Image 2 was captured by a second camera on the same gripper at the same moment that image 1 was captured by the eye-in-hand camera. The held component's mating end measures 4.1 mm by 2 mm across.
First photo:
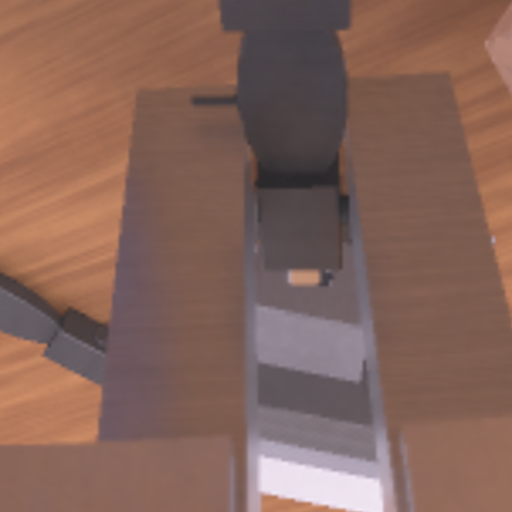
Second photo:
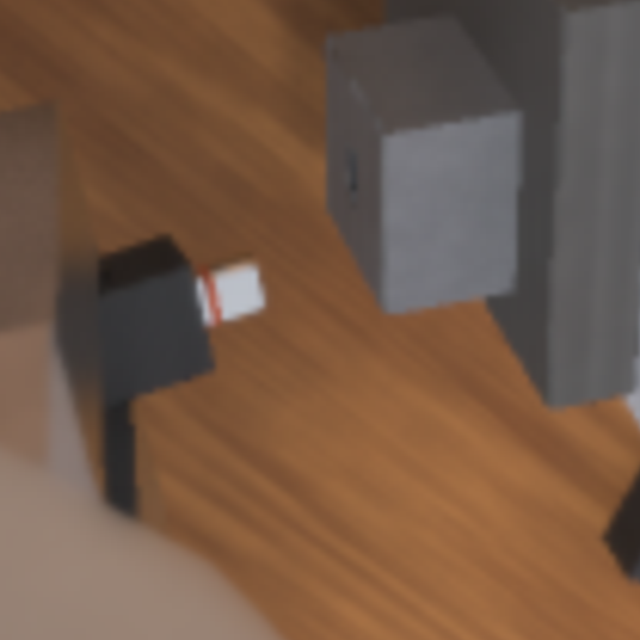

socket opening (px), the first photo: (314, 275)
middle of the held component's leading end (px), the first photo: (304, 277)
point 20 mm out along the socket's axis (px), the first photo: (328, 160)
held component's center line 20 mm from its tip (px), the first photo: (296, 160)
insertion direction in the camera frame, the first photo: [-0.11, 0.80, 0.59]
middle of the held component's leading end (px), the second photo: (255, 279)
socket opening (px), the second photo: (352, 174)
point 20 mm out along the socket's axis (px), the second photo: (93, 221)
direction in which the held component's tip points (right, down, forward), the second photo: [0.94, -0.30, 0.18]
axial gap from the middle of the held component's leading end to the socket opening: 10.5 mm
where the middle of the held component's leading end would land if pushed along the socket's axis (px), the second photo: (396, 253)
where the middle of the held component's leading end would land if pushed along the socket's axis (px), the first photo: (297, 335)
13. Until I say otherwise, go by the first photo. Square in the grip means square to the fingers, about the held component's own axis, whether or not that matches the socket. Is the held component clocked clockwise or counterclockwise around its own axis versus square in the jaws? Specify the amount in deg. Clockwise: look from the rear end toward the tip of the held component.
Hard to tell from this view: probably between 10° clockwise and 24° counterclockwise. A closer look or another angle would help.
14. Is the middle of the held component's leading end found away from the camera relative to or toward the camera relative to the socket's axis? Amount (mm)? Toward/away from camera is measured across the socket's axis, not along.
10.1 mm toward
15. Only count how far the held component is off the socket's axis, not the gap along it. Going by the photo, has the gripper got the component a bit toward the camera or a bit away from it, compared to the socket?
A bit toward the camera, 10.1 mm.
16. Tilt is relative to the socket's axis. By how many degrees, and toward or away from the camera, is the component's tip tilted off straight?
5 degrees, away from the camera.
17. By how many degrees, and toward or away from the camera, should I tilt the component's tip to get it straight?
5 degrees, toward the camera.
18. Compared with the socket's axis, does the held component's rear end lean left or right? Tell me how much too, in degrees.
7° left
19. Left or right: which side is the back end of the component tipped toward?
Left
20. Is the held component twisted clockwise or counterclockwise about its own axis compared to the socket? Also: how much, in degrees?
Hard to tell from this view: probably between 5° clockwise and 28° counterclockwise. A closer look or another angle would help.
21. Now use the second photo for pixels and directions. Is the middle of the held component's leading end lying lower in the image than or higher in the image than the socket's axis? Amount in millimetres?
6.2 mm lower
